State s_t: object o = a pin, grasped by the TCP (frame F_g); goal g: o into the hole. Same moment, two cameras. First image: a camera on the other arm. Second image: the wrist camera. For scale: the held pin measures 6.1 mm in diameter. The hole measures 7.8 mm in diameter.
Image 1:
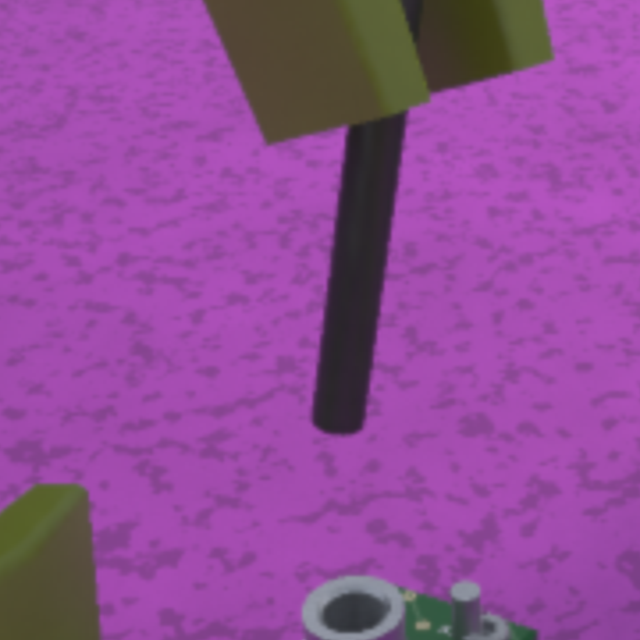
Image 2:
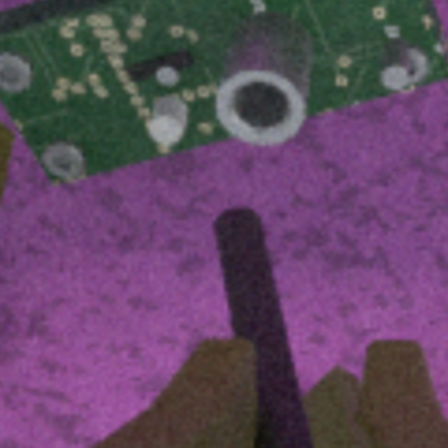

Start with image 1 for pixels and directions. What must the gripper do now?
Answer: Tilt the pin's rear end 11° left and 8° closer to the camera, pivoting on its leading end. Then slide it straight in.
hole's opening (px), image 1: (353, 608)
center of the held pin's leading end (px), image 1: (336, 427)
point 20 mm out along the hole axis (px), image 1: (341, 474)
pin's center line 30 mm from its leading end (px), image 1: (371, 166)
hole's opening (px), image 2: (260, 108)
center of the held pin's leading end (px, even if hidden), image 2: (237, 223)
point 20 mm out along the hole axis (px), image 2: (243, 193)
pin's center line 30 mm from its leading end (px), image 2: (271, 390)
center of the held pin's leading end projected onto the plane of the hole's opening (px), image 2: (260, 107)
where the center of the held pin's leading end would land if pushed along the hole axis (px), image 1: (352, 607)
